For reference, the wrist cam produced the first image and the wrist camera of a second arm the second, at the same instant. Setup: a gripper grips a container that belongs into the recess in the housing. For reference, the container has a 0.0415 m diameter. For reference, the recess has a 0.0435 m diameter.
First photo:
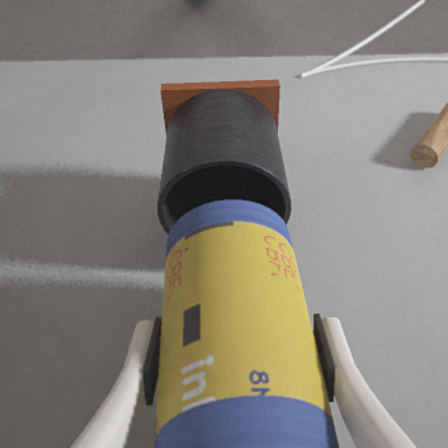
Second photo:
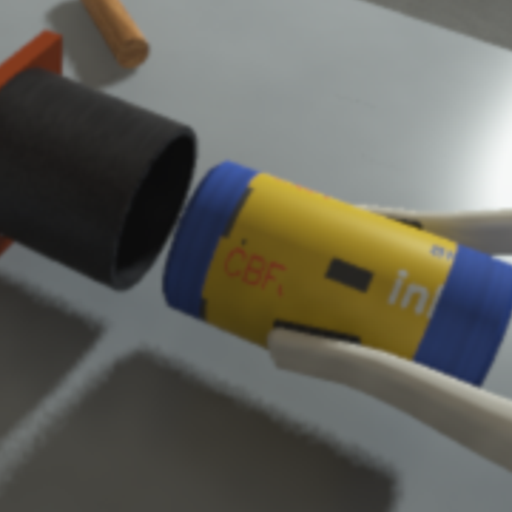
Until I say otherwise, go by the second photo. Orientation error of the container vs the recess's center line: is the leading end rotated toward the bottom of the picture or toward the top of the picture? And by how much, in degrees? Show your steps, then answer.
Leading end at [193, 232]
50 mm back along its center line: [377, 305]
If it were straight, that would be at [374, 312]
The difference has a component of 7.6 px toward the top of the picture
At about 4.08 px/mm, that's 7.6 / 4.08 = 1.9 mm
Its rear end leans asin(1.9 / 50) = 2° that way, so its leading end points toward the bottom of the picture
Answer: Down, 2 degrees
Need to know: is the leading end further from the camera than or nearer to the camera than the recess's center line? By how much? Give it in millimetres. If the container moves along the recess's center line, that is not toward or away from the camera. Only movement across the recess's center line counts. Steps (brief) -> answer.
The second photo: leading end at [193, 232], recess at [156, 211]
The first photo: leading end at [228, 241], recess at [224, 212]
Let g be the gap along the axis, d the offset away from the second photo's camera, and s the offset downward in the second photo
s ≈ 1.2 mm
In the second photo it looks 11.2 mm out along the axis: 0.96 g + 0.29 d = 11.2
In the first photo it looks 0.9 mm across the axis (right is positive): 0.7 d - 0.72 s = 0.9
Solving: g = 10.9 mm, d = 2.5 mm
Answer: Further, 2.5 mm
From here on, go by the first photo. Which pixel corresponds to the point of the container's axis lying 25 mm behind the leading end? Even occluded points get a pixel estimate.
[233, 304]
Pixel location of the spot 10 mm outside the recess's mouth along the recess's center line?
[225, 233]
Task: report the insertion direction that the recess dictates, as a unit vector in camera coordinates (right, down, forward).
[-0.03, -0.59, 0.80]
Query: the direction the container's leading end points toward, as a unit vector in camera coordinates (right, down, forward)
[-0.07, -0.58, 0.81]
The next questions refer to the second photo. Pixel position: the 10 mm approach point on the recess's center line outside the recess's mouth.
[190, 226]
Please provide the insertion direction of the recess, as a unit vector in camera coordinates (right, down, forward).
[-0.86, -0.40, 0.32]
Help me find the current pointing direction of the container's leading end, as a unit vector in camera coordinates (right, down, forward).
[-0.88, -0.37, 0.31]
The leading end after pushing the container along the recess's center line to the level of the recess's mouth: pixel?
[157, 216]
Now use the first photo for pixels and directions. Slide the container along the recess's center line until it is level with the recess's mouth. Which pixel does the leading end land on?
[227, 217]
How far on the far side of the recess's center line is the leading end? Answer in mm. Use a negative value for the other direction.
2.6
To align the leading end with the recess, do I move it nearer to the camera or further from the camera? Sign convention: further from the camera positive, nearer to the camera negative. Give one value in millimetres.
-2.6
